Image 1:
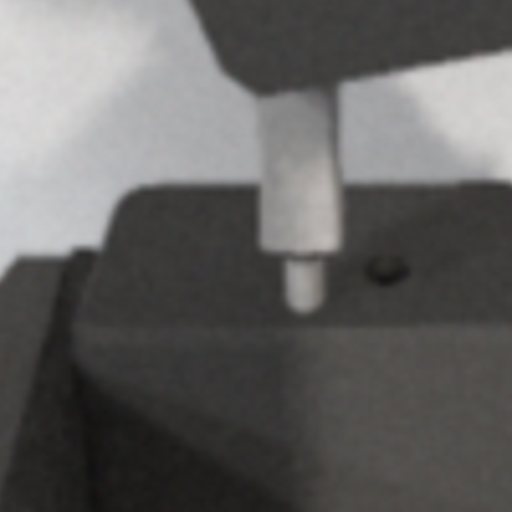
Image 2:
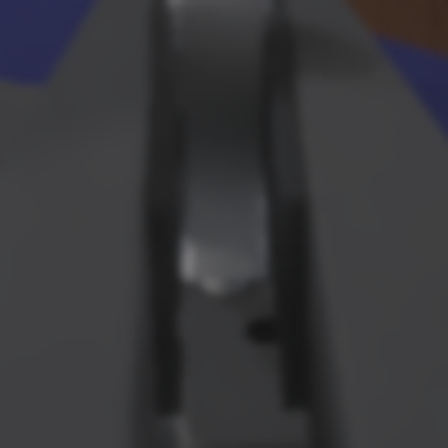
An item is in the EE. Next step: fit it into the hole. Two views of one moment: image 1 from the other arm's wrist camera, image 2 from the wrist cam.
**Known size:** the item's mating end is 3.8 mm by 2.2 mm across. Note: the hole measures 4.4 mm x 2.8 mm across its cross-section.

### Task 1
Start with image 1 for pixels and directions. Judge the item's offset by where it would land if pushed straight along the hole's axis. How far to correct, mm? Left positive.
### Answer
-4.9 mm
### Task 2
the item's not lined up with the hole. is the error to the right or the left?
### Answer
to the left
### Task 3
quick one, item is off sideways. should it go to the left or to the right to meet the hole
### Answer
to the right
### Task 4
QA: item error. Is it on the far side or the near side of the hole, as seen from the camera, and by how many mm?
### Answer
Near side, 3.3 mm
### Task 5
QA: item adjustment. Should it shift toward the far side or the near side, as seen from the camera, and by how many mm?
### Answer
Far side, 3.3 mm
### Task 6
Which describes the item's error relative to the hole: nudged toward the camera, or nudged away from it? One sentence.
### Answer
It's nudged toward the camera.
